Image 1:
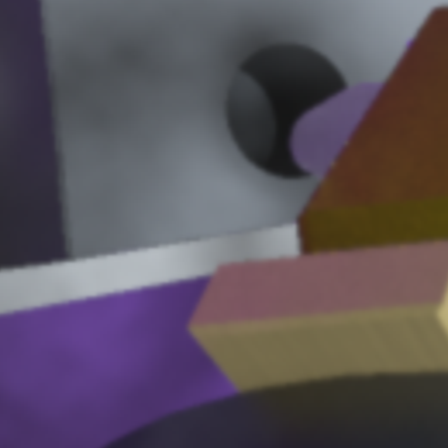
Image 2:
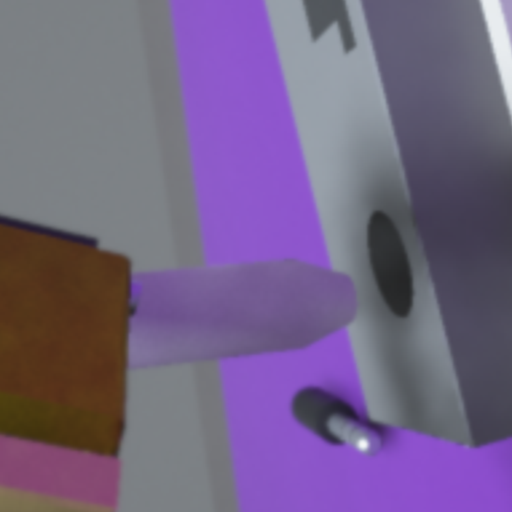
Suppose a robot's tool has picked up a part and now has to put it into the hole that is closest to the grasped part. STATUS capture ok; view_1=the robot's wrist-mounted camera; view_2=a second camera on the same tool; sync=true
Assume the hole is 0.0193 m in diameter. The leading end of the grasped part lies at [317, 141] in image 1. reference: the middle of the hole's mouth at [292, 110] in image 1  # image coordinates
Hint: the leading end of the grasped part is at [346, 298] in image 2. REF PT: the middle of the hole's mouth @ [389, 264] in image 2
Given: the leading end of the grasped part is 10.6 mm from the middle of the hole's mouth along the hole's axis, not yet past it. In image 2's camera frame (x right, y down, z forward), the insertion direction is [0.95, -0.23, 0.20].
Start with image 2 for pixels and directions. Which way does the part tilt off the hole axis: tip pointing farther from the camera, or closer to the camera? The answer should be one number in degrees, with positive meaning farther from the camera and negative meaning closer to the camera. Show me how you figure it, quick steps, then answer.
If it were straight, the part would be seen about 73° from end-on
It's seen about 67° from end-on
Its rear end leans 73 - 67 = 6° closer to the camera, so its tip points farther from the camera
Answer: 6
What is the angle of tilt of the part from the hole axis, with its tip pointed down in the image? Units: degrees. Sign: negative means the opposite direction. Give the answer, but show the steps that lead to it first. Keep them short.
Tip at [346, 298]
30 mm back along its center line: [172, 316]
If it were straight, that would be at [172, 343]
The difference has a component of 25.8 px up in the image
At about 6.26 px/mm, that's 25.8 / 6.26 = 4.1 mm
Its rear end leans asin(4.1 / 30) = 8° that way, so its tip points down in the image
Answer: 8
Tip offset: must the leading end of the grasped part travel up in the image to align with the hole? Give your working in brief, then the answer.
Tip at [346, 298], hole at [389, 264]
Gap along the axis ≈ 10.6 mm
Pushed straight in, it lands at [405, 283]
Its miss has a component of 22.8 px down in the image
Scale that way ≈ 5.85 px/mm
Offset = 22.8 / 5.85 = 3.9 mm
Answer: yes
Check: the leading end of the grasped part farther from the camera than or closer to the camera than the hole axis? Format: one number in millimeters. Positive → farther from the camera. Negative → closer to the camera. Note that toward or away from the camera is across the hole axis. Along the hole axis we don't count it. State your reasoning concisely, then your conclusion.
Image 2: tip at [346, 298], hole at [389, 264]
Image 1: tip at [317, 141], hole at [292, 110]
Let g be the gap along the axis, d the offset away from image 2's camera, and s the offset downward in image 2
s ≈ 3.9 mm
In image 2 it looks 8.2 mm out along the axis: 0.94 g + 0.34 d = 8.2
In image 1 it looks 4.8 mm across the axis (down is positive): -1.0 d - 0.07 s = 4.8
Solving: g = 10.6 mm, d = -5.1 mm
Answer: -5.1
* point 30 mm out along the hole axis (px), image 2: [224, 305]
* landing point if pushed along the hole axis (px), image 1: [272, 150]
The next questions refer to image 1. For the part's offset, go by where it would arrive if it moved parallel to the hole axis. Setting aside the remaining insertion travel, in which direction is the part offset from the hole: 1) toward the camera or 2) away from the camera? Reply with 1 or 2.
1
